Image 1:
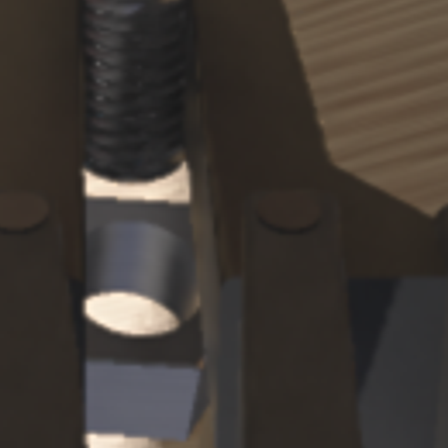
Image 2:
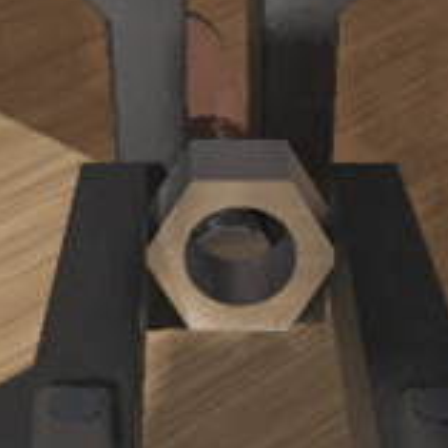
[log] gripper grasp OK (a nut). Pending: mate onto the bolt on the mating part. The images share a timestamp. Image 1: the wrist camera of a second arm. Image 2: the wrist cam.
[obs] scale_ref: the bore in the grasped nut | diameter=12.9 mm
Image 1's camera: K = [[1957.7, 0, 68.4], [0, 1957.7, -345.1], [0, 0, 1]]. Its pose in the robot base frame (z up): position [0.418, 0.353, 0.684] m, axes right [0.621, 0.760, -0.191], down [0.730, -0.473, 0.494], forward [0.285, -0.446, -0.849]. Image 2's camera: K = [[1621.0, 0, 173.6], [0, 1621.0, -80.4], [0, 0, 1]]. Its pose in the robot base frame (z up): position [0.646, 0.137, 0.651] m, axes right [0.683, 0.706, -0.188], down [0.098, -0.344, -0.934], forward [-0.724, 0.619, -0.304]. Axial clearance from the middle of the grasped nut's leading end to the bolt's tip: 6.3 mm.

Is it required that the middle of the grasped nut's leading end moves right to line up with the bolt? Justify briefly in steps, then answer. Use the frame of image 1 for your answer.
Leading end at [135, 276], bolt at [130, 146]
Gap along the axis ≈ 6.3 mm
Pushed straight on, it lands at [136, 223]
Its miss has a component of 6.7 px right
Scale that way ≈ 10.76 px/mm
Offset = 6.7 / 10.76 = 0.6 mm
Final answer: no

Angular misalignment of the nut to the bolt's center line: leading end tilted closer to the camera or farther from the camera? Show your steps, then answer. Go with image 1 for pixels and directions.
Leading end at [135, 276]
10 mm back along its center line: [124, 347]
If it were straight, that would be at [134, 356]
The difference has a component of 8.5 px farther from the camera
At about 8.01 px/mm, that's 8.5 / 8.01 = 1.1 mm
Its rear end leans asin(1.1 / 10) = 6° that way, so its leading end points closer to the camera
Final answer: closer

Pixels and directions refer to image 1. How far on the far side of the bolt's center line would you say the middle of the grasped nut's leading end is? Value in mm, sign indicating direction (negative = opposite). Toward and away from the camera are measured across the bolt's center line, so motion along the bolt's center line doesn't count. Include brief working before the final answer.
Image 1: leading end at [135, 276], bolt at [130, 146]
Image 2: leading end at [237, 212], bolt at [229, 271]
Let g be the gap along the axis, d the offset away from image 1's camera, and s the offset to the right in image 1
s ≈ 0.6 mm
In image 1 it looks 11.6 mm out along the axis: 0.77 g - 0.64 d = 11.6
In image 2 it looks -6.3 mm out along the axis: 0.44 g + 0.88 d + 0.19 s = -6.3
Solving: g = 6.4 mm, d = -10.5 mm
Final answer: -10.5
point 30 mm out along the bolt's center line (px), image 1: [127, 378]
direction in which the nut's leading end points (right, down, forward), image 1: [0.09, -0.84, -0.53]
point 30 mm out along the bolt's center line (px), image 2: [262, 392]
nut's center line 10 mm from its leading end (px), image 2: [240, 256]
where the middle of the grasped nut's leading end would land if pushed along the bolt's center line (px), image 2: [231, 191]
